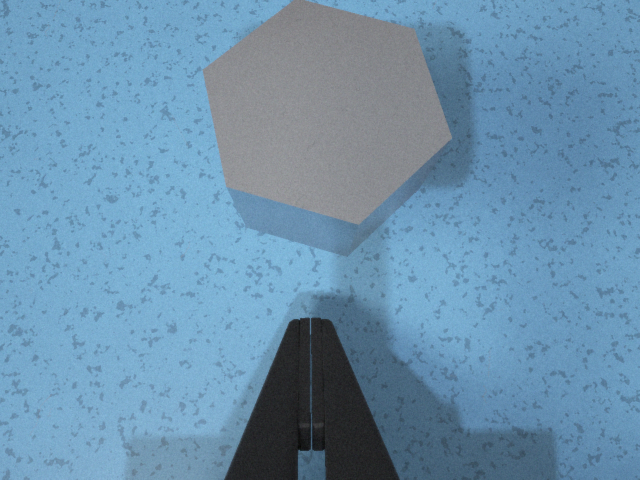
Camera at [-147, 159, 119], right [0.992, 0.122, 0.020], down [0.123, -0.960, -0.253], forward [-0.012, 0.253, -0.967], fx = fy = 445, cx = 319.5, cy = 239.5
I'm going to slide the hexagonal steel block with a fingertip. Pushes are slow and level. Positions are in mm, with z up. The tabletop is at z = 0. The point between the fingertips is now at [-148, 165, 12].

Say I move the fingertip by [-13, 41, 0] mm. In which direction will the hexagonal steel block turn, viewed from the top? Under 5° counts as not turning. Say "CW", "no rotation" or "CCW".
CW
